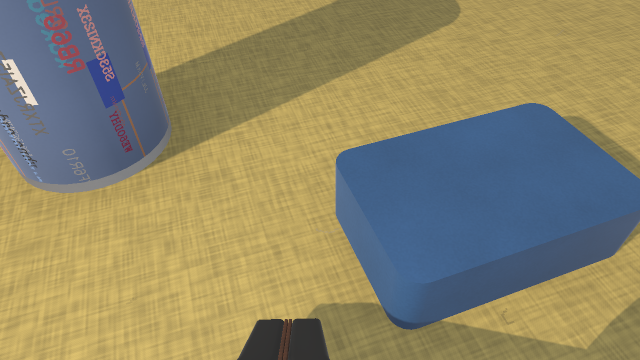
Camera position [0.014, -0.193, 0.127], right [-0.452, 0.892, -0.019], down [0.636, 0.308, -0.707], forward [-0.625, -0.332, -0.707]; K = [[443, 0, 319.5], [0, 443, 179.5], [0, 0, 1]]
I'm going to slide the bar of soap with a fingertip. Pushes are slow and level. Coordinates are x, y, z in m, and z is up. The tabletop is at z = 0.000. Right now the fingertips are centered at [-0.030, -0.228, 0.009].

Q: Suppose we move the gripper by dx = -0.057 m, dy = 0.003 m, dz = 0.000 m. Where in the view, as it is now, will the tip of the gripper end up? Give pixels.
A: [376, 205]

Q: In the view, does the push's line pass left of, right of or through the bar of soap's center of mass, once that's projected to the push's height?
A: Left of it

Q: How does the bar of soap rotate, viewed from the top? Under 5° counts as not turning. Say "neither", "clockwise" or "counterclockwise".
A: clockwise
